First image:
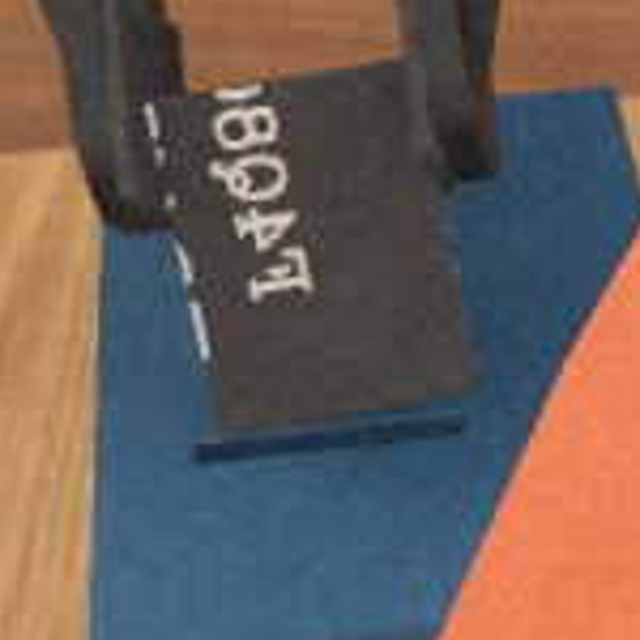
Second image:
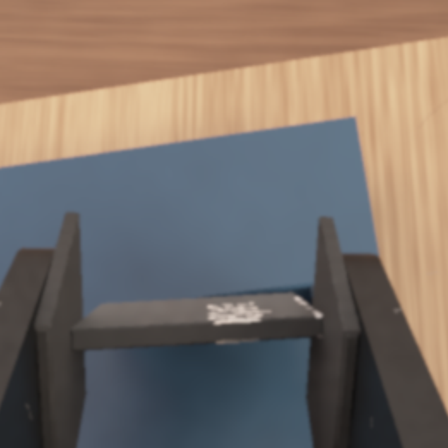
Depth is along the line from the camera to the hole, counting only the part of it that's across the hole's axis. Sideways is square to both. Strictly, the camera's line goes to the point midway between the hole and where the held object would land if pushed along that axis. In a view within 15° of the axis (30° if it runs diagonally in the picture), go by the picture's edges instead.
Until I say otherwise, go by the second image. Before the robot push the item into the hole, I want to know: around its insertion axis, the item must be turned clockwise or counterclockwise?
Counterclockwise

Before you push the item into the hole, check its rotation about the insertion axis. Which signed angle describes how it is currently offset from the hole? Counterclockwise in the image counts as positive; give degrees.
-3°

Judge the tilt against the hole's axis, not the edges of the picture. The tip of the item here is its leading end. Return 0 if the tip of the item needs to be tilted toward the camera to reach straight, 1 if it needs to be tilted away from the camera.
0

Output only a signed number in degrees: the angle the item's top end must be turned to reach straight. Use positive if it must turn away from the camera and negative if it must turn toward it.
24

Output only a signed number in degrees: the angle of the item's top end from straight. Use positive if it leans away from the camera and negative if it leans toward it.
-24

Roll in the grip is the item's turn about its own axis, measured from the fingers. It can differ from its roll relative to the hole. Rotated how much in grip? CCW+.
+4°

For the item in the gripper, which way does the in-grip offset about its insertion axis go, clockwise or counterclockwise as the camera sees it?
counterclockwise

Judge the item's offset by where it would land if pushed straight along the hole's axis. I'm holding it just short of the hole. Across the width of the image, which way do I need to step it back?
To the right.

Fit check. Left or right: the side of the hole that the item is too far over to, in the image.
Left
